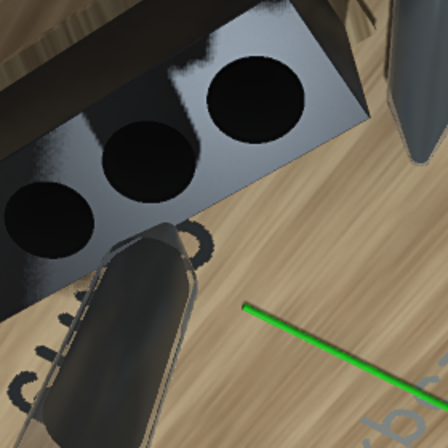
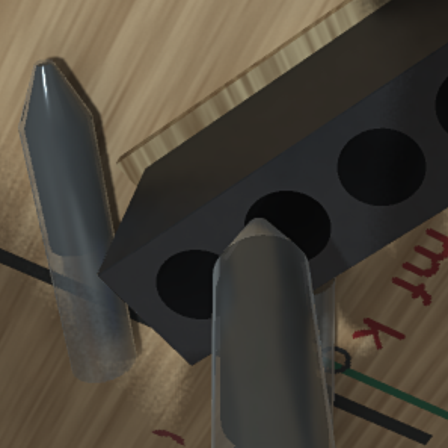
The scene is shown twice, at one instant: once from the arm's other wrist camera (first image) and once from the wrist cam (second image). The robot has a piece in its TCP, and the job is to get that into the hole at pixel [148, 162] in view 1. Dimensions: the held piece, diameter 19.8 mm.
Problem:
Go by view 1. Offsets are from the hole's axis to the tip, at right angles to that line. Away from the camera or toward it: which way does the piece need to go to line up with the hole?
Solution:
toward
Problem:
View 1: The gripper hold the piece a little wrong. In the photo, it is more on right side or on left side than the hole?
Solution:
Right side
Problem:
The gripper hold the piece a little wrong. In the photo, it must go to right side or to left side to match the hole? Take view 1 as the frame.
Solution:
Left side
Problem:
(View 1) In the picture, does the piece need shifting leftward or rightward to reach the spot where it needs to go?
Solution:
It needs shifting leftward.
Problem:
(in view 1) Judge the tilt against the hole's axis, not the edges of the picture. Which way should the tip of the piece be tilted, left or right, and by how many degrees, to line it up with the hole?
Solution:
Left, 9 degrees
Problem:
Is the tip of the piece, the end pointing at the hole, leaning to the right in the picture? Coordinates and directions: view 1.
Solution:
Yes
